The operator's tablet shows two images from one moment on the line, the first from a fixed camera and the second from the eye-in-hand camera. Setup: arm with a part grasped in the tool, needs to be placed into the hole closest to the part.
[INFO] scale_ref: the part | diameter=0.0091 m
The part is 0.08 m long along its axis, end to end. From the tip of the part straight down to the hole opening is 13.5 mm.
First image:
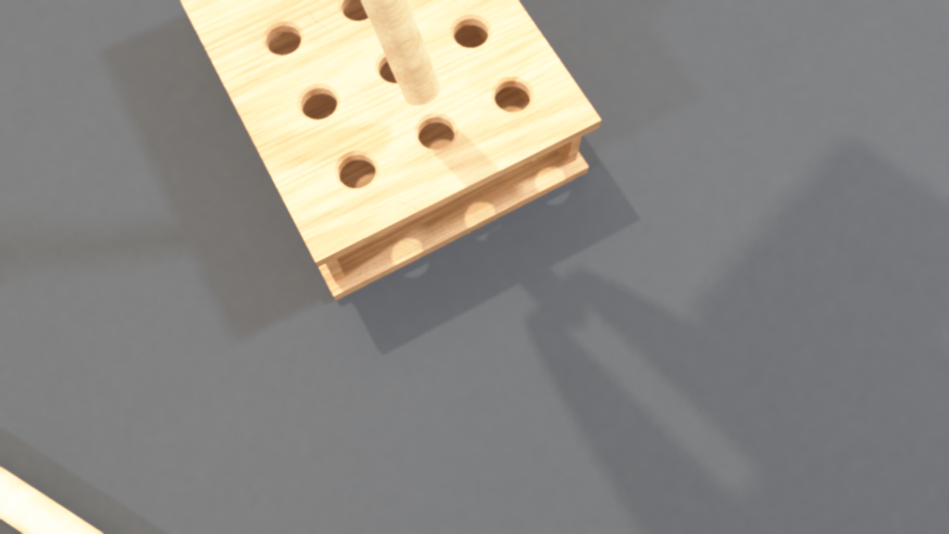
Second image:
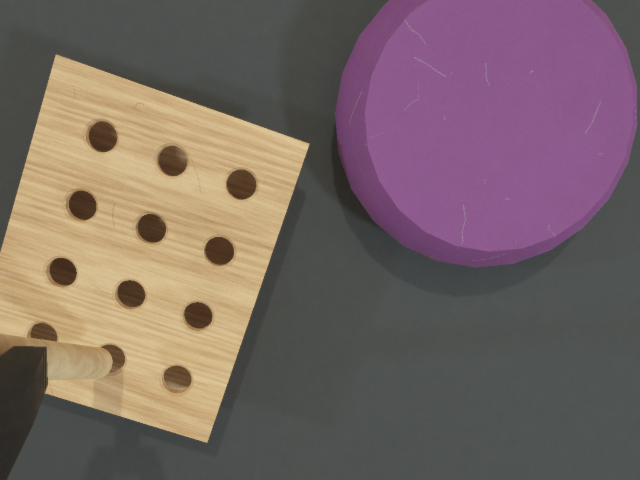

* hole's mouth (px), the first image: [435, 131]
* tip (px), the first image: [422, 92]
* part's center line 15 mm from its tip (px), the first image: [401, 42]
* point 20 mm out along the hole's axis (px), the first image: [431, 86]
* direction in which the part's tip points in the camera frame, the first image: [0.26, 0.57, 0.78]
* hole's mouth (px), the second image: [109, 359]
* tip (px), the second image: [96, 363]
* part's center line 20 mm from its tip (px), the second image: [74, 361]
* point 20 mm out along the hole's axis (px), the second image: [88, 383]
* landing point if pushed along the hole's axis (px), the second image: [110, 348]
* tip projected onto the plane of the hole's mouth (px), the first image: [426, 121]
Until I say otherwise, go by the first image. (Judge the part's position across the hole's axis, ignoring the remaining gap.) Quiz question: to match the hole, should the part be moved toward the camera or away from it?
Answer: Toward it
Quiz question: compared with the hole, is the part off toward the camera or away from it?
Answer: Away from it
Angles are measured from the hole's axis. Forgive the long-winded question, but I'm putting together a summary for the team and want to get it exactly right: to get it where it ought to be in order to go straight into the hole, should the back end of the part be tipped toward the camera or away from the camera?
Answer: Toward
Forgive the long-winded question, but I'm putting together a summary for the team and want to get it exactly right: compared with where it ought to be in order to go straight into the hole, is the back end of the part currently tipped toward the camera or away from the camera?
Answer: Away
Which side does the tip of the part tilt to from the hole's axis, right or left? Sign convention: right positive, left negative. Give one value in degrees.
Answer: 12.6
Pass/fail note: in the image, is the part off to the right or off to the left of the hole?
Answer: Off to the left
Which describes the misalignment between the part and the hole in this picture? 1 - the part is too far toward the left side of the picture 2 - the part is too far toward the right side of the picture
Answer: 1
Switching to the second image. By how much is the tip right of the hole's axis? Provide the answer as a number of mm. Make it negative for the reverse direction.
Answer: 0.5
